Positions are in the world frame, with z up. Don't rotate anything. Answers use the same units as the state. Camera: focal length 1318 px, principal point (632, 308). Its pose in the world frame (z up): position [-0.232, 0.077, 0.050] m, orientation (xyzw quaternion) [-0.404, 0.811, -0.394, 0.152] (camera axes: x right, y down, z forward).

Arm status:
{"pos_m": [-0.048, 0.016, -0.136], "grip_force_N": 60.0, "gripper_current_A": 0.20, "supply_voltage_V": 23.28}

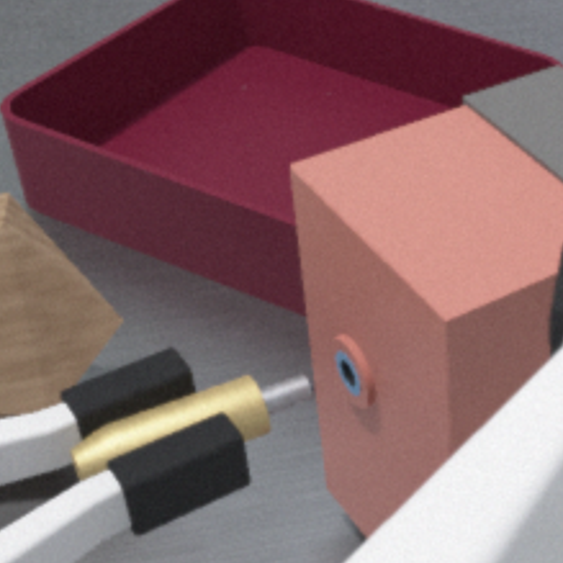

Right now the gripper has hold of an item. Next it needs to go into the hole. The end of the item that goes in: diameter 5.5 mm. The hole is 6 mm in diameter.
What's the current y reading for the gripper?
0.016
